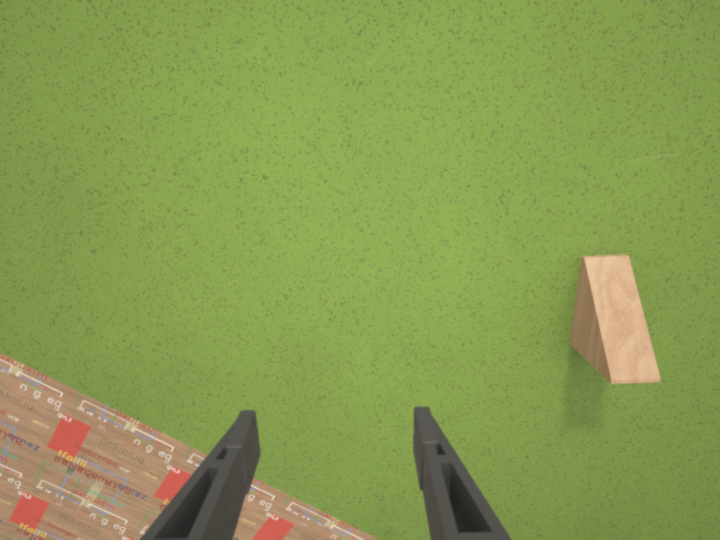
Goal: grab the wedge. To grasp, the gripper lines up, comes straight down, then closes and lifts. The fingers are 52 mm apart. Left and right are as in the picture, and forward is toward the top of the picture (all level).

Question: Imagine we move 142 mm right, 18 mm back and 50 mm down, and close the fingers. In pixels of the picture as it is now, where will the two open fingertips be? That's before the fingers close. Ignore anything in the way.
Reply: [591, 388] and [703, 386]

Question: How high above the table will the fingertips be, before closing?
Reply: 47 mm

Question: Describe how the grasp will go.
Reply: The fingers miss it, and close on air.

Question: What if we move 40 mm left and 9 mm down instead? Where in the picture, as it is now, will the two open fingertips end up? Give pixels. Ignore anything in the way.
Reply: [152, 415] and [298, 412]

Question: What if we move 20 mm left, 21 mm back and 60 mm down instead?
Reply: [248, 383] and [354, 380]

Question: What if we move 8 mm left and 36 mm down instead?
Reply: [258, 372] and [382, 369]

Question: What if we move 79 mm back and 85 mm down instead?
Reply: [302, 443] and [389, 441]

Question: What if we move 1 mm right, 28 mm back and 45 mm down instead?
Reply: [289, 415] and [401, 413]

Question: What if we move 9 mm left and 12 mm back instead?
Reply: [235, 460] and [385, 456]

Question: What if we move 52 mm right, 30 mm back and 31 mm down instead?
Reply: [400, 439] and [521, 437]

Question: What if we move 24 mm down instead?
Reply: [273, 389] and [405, 386]
